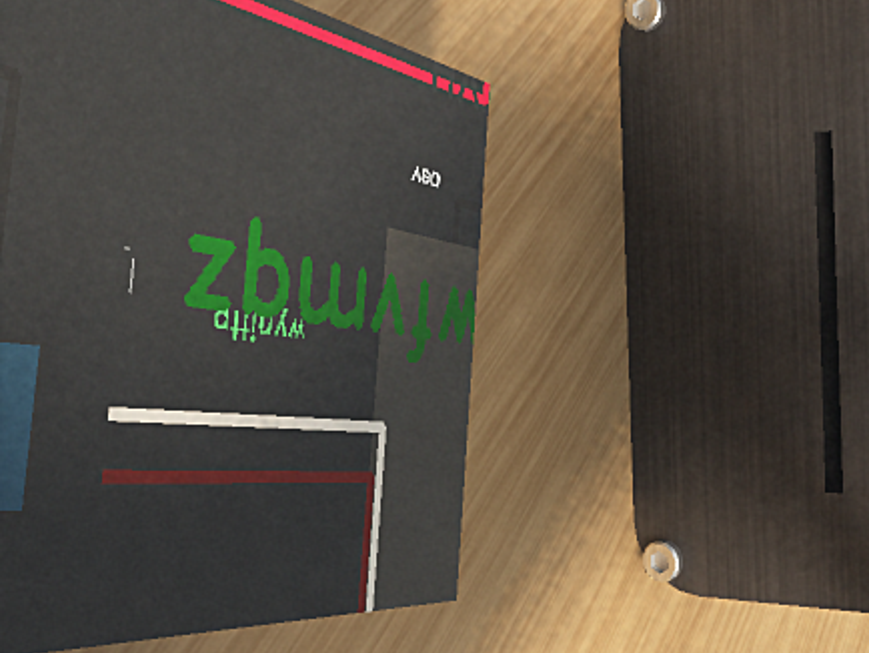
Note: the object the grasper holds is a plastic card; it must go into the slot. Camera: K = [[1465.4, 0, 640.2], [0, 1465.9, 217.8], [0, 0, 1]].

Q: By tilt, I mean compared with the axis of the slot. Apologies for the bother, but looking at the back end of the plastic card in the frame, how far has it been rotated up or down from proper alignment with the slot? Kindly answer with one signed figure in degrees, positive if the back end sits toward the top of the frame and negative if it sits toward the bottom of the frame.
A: +10°
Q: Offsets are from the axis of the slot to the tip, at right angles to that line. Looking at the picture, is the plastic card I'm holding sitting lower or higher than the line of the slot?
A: higher
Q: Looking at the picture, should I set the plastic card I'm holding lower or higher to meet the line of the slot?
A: lower
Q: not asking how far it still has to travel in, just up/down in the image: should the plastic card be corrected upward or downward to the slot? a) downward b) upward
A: a
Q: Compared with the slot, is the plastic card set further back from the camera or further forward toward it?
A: Further back
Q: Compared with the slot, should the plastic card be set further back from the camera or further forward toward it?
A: Further forward
